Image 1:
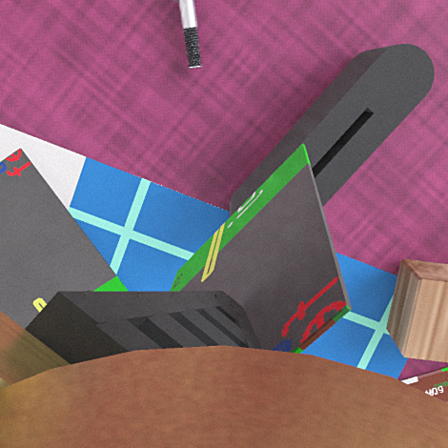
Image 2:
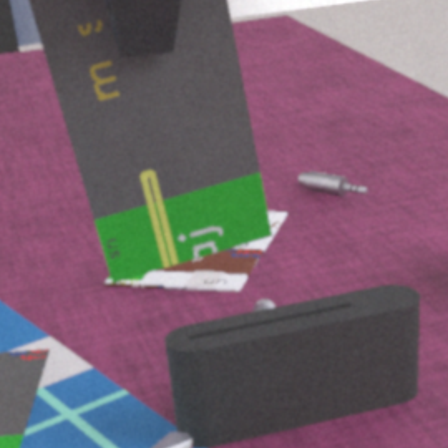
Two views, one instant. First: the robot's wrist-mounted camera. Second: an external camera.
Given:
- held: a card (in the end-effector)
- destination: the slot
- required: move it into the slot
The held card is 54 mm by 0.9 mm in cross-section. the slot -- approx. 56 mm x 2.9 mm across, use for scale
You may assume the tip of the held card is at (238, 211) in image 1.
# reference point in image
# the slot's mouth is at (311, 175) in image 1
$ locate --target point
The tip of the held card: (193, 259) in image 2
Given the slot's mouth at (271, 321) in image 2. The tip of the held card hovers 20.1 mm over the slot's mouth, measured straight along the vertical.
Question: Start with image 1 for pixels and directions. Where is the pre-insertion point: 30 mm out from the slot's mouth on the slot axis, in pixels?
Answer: (328, 197)

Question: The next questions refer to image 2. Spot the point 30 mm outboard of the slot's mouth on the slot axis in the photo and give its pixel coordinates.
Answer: (265, 233)

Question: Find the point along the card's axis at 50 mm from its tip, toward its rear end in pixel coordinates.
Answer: (155, 103)

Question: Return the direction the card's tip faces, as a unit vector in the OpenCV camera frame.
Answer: [0.18, 0.79, 0.59]

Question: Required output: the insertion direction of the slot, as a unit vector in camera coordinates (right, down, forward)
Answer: [0.07, 0.82, 0.57]

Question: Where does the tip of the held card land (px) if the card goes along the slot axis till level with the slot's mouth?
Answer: (199, 316)

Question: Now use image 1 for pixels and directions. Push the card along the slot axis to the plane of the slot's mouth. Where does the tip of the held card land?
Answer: (237, 195)

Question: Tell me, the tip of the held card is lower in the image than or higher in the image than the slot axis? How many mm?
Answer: lower, 6.5 mm

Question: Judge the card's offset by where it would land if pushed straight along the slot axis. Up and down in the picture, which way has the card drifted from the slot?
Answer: Down

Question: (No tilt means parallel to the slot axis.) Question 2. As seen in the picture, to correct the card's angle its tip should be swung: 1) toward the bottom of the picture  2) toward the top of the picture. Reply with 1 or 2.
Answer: 1

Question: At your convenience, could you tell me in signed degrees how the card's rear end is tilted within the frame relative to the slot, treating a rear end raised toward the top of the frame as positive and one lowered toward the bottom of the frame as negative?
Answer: -5°

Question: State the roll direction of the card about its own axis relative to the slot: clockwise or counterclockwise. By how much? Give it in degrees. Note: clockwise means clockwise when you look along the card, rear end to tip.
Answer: clockwise, 1°

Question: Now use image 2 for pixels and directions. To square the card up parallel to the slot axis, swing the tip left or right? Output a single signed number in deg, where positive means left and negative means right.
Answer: 7

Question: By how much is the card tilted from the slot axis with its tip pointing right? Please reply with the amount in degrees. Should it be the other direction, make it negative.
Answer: 7
